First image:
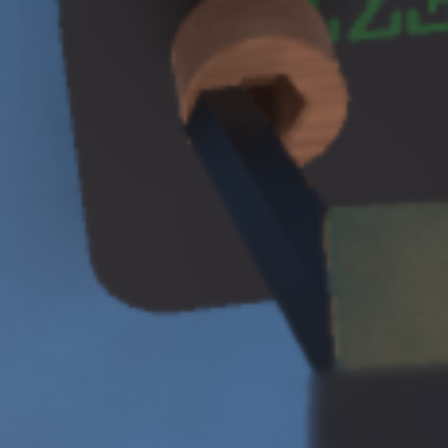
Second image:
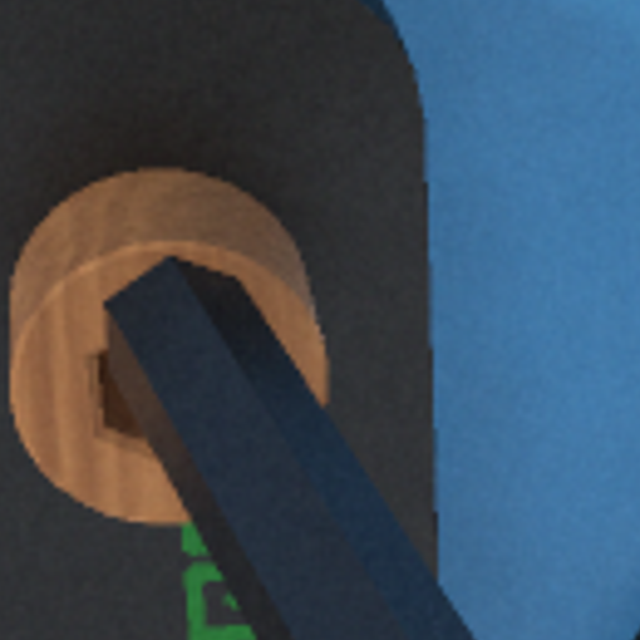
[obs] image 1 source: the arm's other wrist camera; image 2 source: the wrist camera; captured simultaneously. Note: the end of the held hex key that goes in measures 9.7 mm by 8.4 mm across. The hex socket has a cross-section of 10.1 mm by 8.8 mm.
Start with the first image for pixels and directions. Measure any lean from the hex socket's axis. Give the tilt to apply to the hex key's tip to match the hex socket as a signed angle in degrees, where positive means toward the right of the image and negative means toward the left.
+8°
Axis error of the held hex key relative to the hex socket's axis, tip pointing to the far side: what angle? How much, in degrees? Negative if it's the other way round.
12
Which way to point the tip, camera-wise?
Toward the camera.
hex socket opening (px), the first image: (266, 110)
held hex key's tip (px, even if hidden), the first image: (222, 118)
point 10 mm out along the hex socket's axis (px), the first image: (279, 160)
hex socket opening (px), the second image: (171, 389)
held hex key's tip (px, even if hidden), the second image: (171, 319)
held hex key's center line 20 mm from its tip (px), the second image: (272, 489)
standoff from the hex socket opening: 1.2 mm
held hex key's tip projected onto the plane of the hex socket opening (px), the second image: (170, 311)
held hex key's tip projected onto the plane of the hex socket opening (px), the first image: (221, 113)
